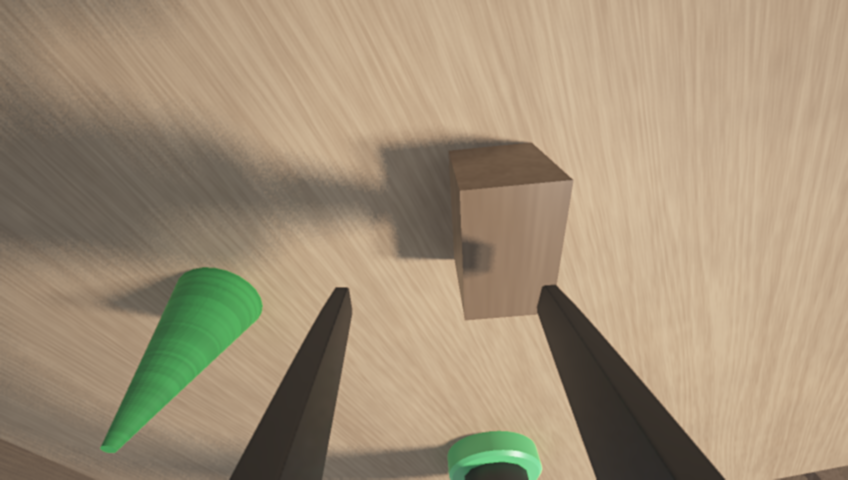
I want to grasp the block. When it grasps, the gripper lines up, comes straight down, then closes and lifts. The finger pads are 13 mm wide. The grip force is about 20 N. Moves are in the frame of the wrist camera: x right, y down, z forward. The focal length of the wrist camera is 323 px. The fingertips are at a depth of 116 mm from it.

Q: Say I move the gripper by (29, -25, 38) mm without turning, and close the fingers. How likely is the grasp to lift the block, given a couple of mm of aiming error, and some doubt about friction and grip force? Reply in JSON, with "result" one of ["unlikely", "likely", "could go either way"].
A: {"result": "likely"}

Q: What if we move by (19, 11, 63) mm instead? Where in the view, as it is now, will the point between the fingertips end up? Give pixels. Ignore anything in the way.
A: (472, 297)

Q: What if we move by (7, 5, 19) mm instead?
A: (459, 300)

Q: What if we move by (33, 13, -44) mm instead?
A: (607, 390)

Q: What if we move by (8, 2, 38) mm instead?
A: (456, 287)
